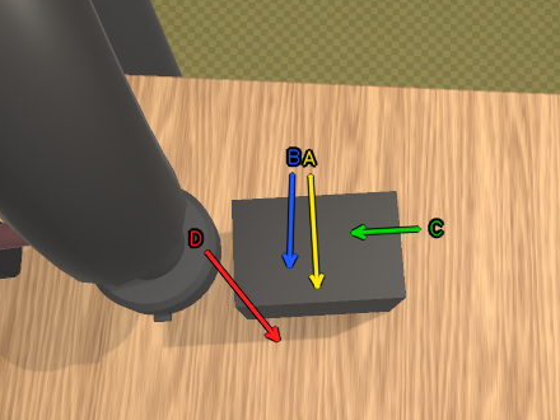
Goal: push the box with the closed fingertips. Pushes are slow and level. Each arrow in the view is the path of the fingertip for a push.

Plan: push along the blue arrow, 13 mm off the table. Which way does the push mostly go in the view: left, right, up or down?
down

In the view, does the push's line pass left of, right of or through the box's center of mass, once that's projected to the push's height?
Left of it

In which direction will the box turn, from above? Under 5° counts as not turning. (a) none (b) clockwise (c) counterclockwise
c
